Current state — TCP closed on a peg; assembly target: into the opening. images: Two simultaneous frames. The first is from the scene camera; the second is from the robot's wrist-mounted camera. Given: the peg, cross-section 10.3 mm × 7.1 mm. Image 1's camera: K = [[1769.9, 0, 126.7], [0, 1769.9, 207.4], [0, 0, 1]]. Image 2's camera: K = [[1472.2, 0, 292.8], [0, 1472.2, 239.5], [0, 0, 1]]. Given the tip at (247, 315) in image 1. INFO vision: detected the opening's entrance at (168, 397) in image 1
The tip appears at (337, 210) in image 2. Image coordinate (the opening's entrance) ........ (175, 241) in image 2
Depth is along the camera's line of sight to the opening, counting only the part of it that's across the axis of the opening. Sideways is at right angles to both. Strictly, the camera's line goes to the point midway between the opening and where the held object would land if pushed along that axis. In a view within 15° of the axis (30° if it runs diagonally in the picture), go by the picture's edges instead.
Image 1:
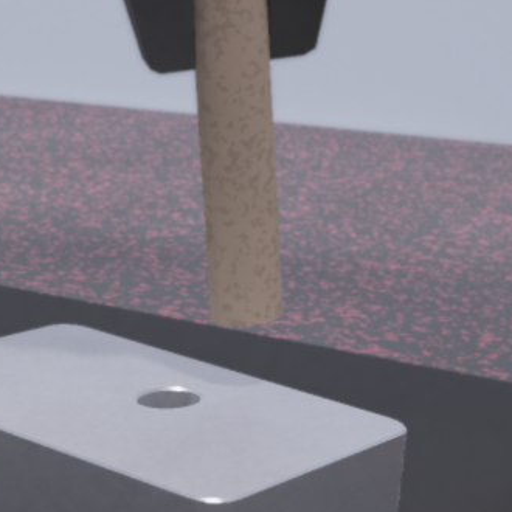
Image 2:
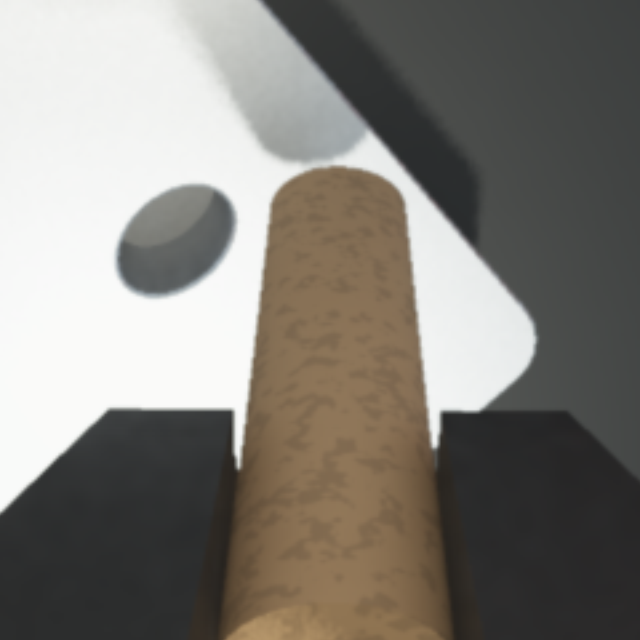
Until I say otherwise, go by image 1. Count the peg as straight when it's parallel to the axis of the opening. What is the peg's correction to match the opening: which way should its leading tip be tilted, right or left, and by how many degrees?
Left, 8 degrees
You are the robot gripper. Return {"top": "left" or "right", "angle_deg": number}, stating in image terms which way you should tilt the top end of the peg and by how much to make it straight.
{"top": "right", "angle_deg": 8}
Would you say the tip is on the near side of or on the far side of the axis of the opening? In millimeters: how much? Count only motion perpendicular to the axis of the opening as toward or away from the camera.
7 mm to the far side
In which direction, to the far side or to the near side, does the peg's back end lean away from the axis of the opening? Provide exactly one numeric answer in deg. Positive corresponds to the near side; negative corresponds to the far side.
11
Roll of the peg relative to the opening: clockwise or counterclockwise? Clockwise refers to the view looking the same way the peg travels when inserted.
clockwise
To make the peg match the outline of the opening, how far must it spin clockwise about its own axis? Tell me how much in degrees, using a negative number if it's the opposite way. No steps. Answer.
-40
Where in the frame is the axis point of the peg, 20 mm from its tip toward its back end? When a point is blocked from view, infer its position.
(239, 183)
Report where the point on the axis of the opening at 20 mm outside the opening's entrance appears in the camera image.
(179, 257)
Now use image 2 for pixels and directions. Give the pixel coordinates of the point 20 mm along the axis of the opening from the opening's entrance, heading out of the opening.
(196, 315)
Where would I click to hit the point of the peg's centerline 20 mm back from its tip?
(337, 330)
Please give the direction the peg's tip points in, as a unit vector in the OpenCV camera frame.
[0.03, -0.39, 0.92]
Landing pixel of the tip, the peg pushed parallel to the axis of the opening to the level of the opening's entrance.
(314, 179)
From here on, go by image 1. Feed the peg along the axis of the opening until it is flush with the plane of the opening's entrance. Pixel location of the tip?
(240, 388)
